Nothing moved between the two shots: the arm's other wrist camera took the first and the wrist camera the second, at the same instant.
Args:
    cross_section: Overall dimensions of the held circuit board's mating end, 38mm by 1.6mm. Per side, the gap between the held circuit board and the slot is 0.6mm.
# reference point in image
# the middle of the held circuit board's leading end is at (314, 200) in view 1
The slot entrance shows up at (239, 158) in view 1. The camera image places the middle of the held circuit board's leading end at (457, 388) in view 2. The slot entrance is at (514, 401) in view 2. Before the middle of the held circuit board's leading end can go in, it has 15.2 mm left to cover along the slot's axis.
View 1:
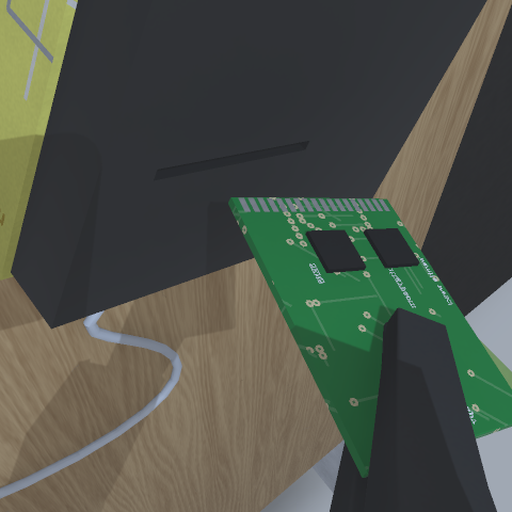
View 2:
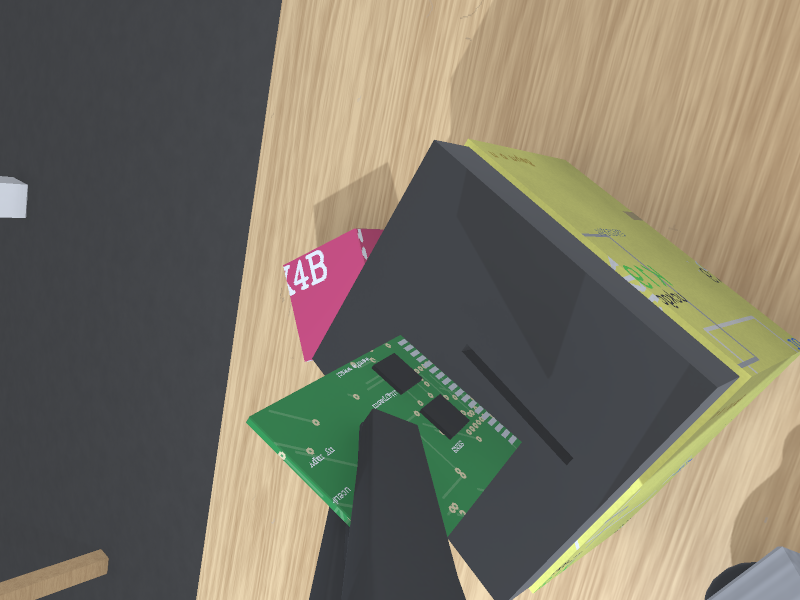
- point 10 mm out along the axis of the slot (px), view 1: (270, 190)
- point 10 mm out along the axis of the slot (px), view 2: (491, 408)

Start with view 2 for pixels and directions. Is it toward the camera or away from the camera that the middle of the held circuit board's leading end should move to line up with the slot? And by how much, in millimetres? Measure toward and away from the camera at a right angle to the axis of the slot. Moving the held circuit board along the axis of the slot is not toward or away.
toward, 4.0 mm

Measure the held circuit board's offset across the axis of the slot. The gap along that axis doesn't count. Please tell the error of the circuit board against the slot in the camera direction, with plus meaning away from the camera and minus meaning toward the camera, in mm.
+4.0 mm

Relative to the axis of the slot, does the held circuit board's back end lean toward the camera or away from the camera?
toward

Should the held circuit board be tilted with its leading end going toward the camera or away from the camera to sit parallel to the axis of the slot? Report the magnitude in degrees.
toward, 10 deg
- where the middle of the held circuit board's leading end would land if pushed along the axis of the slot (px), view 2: (493, 379)

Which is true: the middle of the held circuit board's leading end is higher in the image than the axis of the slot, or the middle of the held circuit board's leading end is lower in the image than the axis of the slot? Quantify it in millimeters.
higher, 6.5 mm

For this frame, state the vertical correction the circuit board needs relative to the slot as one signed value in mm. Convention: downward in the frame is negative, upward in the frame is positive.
-6.5 mm
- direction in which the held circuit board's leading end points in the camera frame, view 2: [0.46, -0.20, 0.86]
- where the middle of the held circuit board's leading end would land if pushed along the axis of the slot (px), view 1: (268, 152)
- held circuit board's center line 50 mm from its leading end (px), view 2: (344, 482)

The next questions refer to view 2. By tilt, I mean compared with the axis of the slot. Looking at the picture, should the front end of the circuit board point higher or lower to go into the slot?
lower

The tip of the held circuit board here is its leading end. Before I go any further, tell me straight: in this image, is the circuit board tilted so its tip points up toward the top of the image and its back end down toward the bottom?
Yes

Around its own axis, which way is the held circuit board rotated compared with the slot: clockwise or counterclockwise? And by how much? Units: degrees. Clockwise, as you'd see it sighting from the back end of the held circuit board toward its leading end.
clockwise, 1 deg
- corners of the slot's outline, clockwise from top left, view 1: (157, 169), (309, 140), (305, 149), (153, 180)
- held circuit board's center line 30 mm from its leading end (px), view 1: (382, 317)

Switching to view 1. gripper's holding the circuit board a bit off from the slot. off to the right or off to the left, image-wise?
to the right

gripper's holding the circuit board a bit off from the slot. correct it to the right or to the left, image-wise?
to the left
